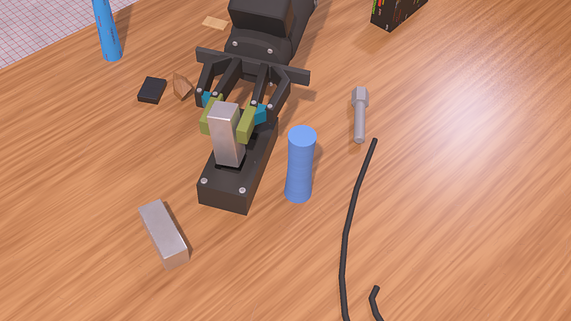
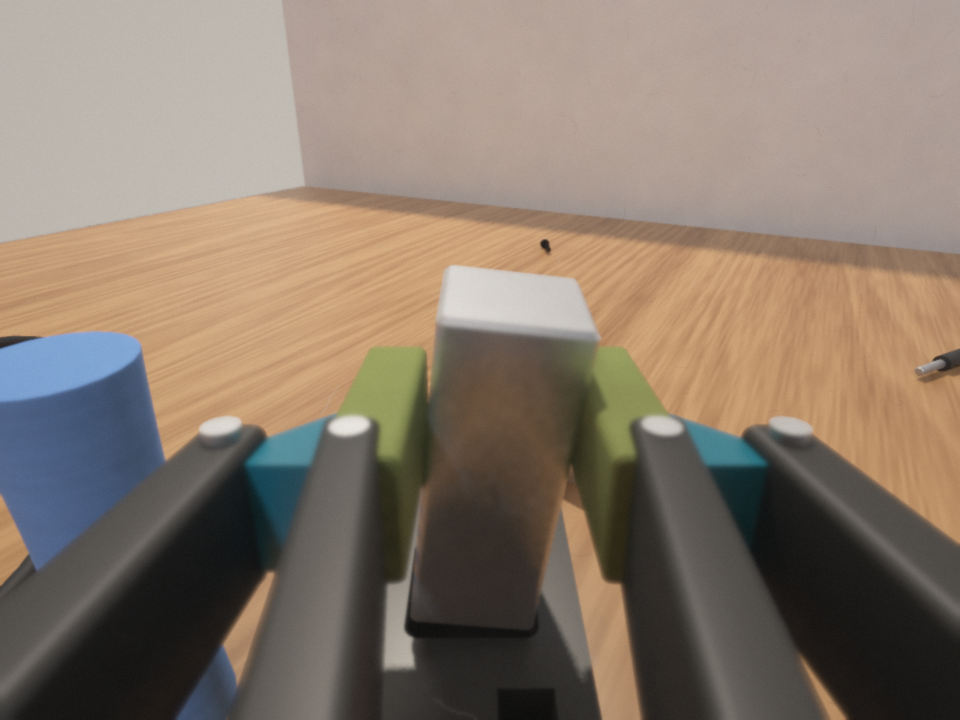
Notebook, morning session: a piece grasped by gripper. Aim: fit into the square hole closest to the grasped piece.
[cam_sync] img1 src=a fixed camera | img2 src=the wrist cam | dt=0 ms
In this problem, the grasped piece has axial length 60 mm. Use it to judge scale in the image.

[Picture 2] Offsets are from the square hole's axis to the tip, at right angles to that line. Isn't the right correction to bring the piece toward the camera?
No

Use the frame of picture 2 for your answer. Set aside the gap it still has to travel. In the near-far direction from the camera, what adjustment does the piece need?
Move it farther from the camera.

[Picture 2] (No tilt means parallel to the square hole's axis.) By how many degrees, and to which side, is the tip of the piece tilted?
6.6° to the left

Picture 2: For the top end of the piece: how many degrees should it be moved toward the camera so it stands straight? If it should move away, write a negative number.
-3.0°

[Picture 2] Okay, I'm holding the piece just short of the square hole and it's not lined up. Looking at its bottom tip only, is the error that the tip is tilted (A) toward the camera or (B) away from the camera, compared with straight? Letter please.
B
